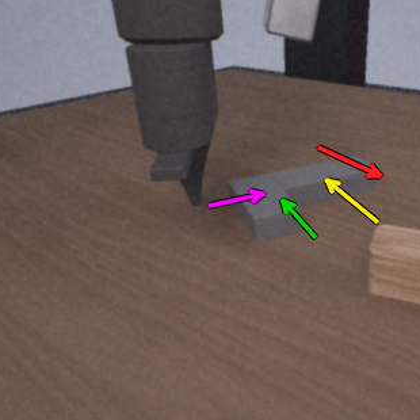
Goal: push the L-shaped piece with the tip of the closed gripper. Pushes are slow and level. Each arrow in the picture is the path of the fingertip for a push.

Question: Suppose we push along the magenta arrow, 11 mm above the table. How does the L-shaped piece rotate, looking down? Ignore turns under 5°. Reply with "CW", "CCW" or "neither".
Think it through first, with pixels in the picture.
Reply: The push goes from (209, 205) to (262, 194).
In the picture, it goes mostly right.
The center of mass is at (299, 191). Projected to the push's height, it's at (299, 186).
The push's line passes through the center of mass.
Pushing right, through the center of mass, slides it with almost no turn.
Answer: neither
